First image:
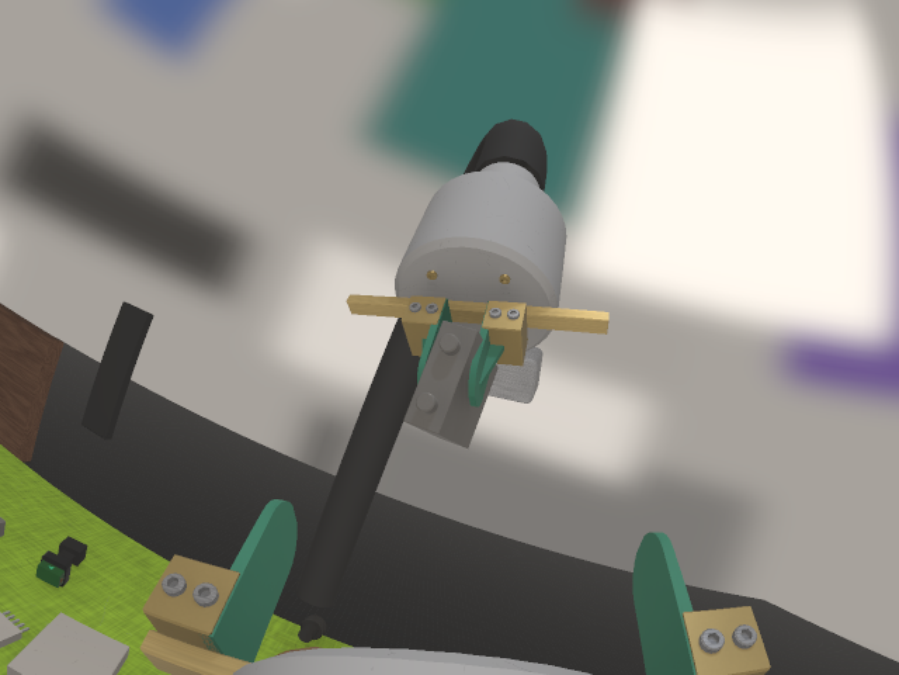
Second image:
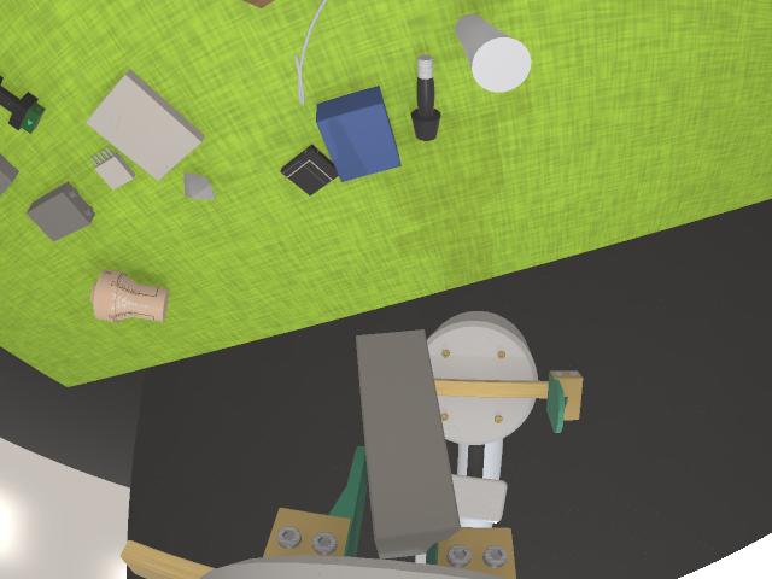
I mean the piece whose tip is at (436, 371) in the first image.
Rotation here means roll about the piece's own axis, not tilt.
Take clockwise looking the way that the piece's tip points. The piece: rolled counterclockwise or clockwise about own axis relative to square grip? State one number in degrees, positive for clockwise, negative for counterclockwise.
-12

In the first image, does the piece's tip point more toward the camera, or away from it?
Toward
